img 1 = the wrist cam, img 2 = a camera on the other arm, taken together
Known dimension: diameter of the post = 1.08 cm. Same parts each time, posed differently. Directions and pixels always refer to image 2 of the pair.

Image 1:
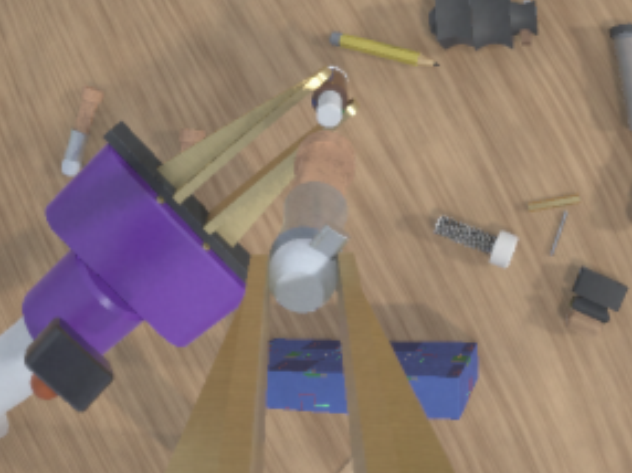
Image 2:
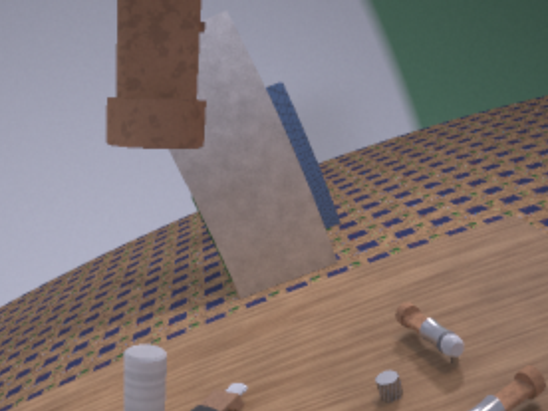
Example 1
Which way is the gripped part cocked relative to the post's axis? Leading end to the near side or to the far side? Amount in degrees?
far side, 4°
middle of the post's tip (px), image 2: (145, 351)

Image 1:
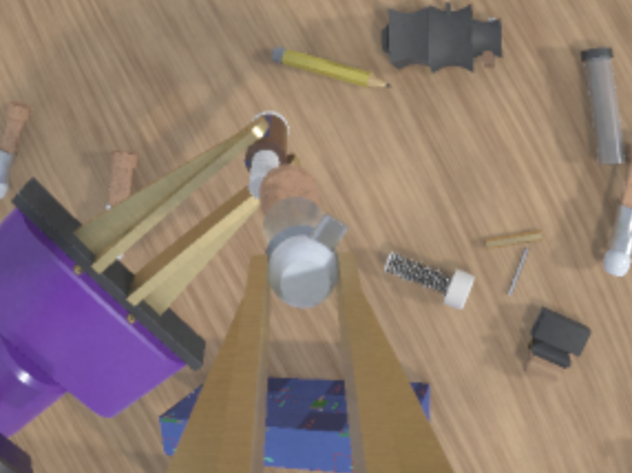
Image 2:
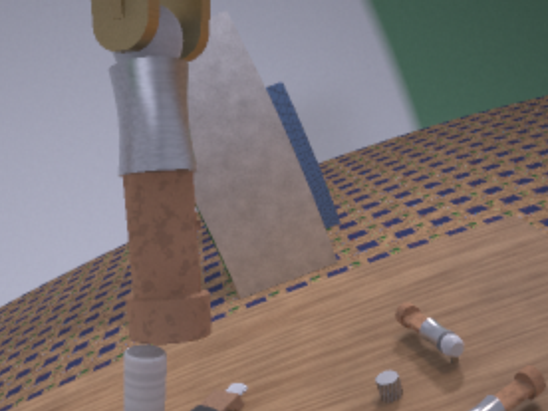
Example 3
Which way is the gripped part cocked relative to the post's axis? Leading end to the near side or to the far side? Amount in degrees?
near side, 8°
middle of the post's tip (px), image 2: (145, 351)

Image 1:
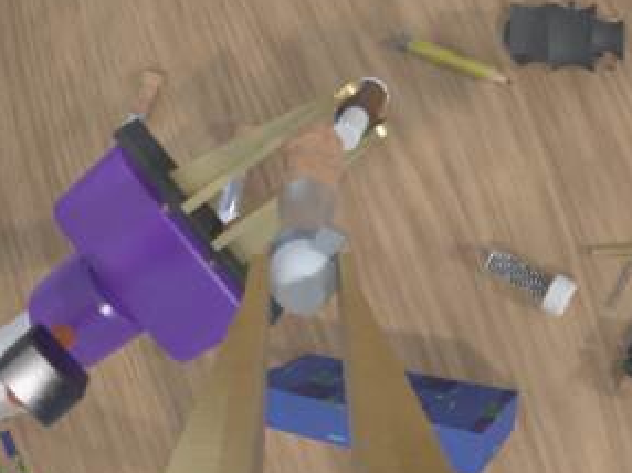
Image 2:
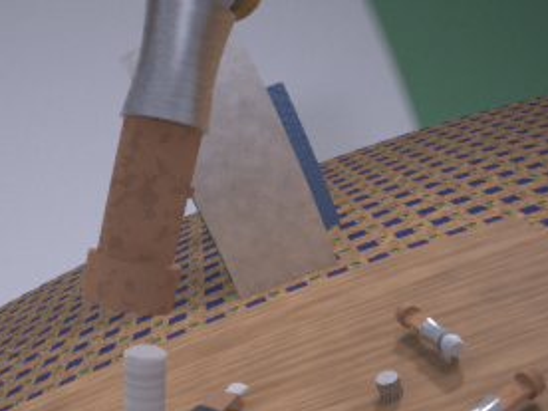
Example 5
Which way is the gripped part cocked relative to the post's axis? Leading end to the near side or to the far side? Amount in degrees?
near side, 5°
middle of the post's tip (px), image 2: (145, 351)
